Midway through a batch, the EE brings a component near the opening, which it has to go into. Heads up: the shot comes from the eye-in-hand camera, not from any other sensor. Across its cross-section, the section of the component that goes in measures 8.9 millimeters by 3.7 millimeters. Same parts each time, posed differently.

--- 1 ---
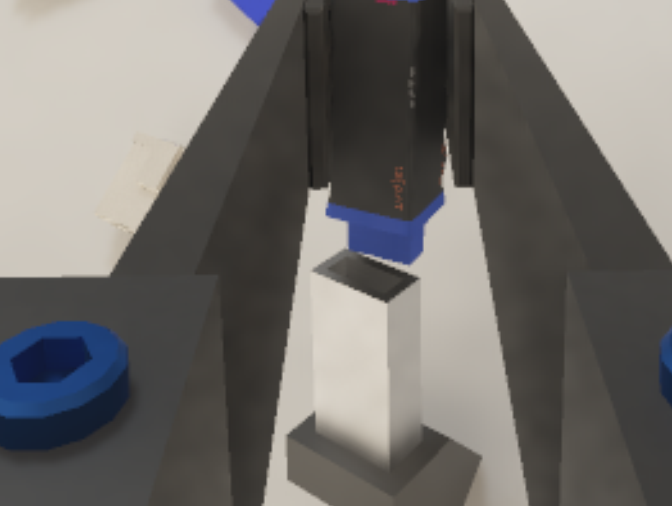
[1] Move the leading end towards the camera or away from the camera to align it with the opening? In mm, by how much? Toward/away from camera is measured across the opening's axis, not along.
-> 4 mm towards
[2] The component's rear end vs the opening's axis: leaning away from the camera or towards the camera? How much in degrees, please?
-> 2° away
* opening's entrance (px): (364, 274)
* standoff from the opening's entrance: 1 mm

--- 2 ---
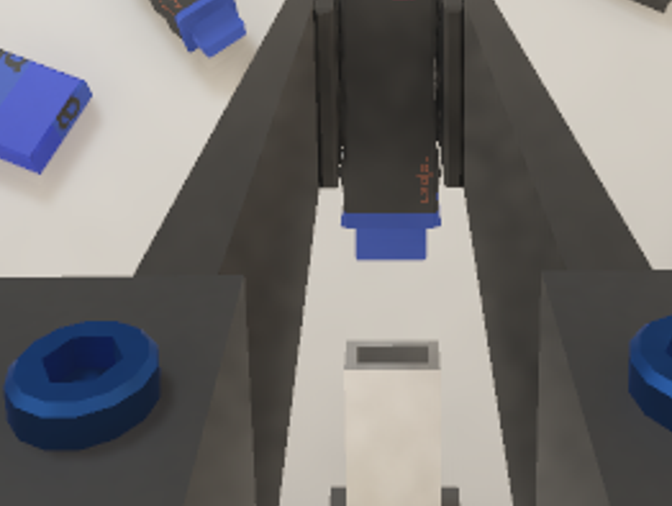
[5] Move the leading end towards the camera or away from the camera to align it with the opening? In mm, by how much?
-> 0 mm
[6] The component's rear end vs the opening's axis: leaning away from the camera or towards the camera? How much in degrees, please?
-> 0°
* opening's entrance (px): (392, 354)
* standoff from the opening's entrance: 13 mm

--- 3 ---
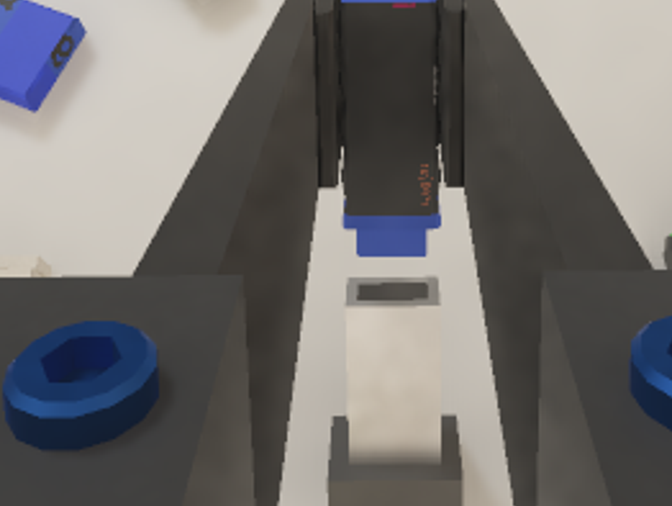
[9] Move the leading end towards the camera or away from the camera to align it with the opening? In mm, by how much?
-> 0 mm
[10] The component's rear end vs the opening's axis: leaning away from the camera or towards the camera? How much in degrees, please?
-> 0°
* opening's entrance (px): (392, 291)
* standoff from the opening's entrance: 6 mm

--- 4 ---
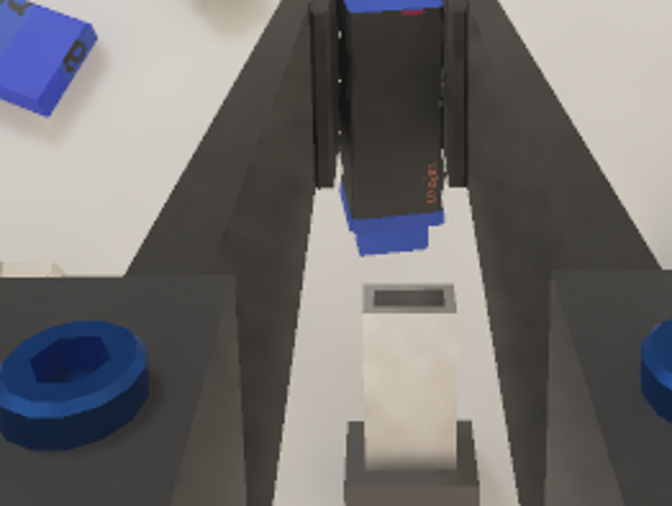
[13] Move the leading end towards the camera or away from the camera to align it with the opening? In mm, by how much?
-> 1 mm towards
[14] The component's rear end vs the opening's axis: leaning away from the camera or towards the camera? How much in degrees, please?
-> 4° towards
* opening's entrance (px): (409, 298)
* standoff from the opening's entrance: 7 mm

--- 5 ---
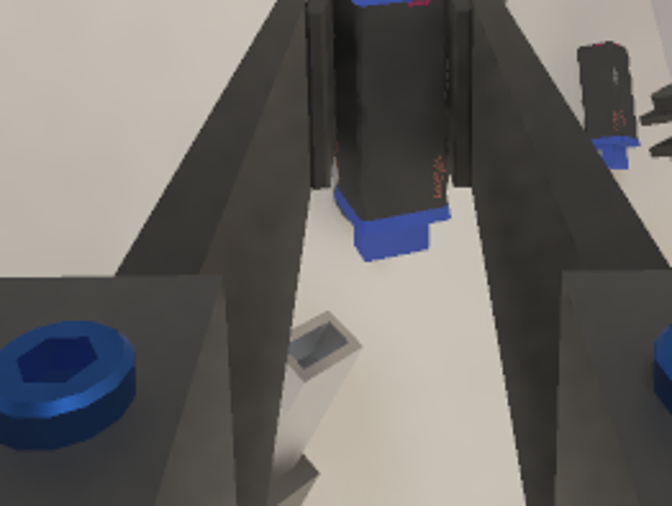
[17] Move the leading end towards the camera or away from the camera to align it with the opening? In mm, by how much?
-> 7 mm towards
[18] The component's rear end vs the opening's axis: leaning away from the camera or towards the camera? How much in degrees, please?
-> 0°
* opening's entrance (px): (317, 344)
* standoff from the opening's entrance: 13 mm

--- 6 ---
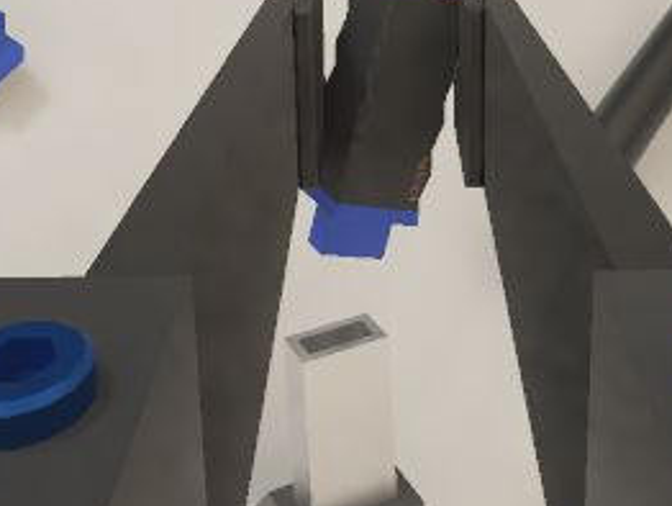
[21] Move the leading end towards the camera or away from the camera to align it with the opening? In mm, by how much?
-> 5 mm away
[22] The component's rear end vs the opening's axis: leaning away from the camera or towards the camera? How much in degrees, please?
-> 6° away
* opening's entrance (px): (335, 337)
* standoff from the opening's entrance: 14 mm

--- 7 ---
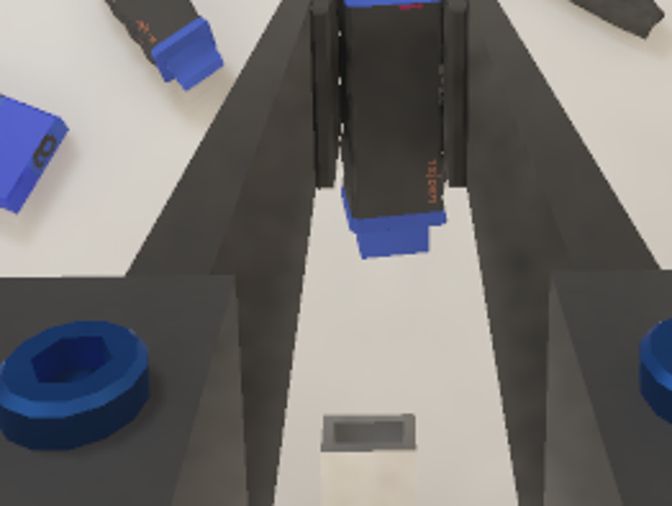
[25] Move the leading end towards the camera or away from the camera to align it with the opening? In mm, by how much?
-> 5 mm towards
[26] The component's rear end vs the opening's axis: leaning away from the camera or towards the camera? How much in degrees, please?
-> 1° towards
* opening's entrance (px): (368, 432)
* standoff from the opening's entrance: 23 mm

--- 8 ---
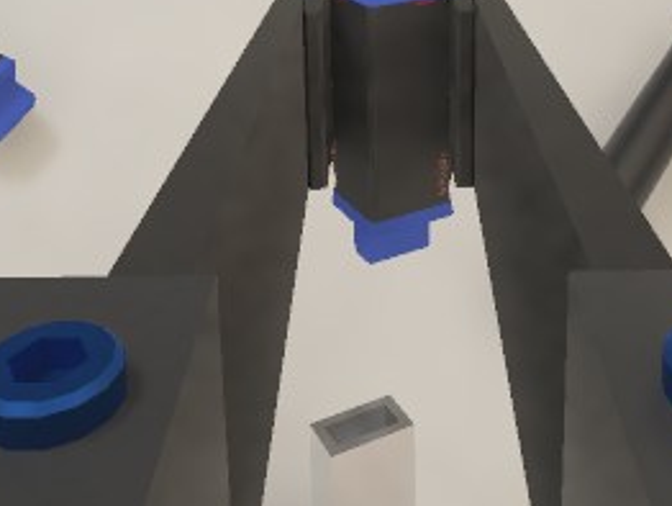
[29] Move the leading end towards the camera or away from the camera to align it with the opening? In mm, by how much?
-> 2 mm towards
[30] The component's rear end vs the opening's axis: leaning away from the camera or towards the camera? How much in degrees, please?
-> 0°
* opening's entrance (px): (361, 424)
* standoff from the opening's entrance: 24 mm
